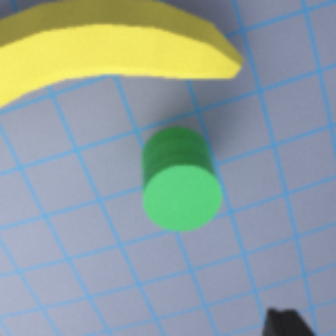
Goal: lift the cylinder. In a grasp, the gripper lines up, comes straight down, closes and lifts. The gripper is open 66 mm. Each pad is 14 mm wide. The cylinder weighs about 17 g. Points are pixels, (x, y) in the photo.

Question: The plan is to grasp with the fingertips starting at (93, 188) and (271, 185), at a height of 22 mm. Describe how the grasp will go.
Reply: It's held firmly, and lifts cleanly.
